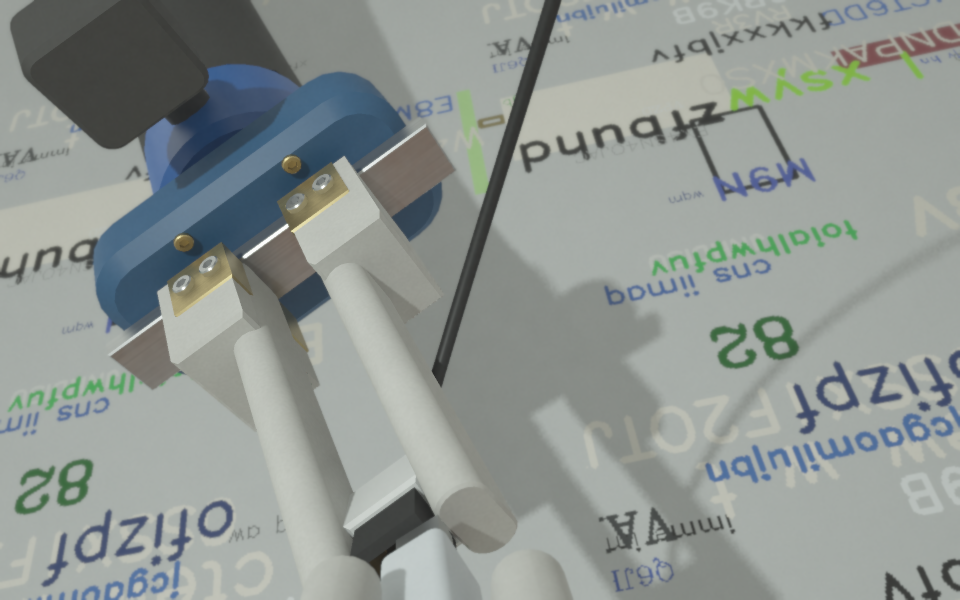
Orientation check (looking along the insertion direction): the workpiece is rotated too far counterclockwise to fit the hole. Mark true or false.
False
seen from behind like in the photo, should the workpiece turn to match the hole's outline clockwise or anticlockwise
anticlockwise
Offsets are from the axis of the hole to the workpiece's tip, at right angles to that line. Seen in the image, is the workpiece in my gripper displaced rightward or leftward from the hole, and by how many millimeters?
Rightward, 4.0 mm
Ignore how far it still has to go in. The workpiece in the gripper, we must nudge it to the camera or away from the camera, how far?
Away from the camera, 3.6 mm.
